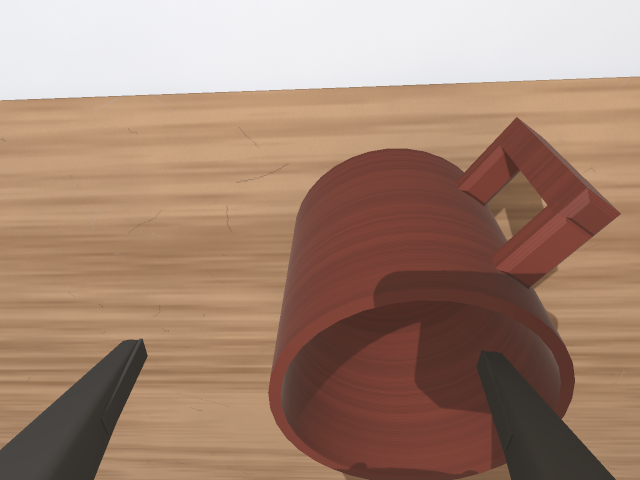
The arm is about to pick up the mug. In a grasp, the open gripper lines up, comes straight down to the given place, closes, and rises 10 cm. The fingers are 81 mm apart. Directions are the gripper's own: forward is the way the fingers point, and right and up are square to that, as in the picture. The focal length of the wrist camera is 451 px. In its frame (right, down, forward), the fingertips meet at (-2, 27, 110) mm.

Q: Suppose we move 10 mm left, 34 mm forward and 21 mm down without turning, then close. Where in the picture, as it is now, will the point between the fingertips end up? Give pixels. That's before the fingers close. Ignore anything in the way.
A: (286, 318)

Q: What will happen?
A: It's held firmly, and lifts cleanly.

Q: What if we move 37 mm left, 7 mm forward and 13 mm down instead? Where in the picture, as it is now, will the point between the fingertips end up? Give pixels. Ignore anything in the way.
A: (176, 361)

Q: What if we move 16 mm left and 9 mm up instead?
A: (239, 323)

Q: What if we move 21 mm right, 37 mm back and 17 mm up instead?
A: (435, 465)

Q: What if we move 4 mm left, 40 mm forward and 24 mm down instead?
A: (305, 312)
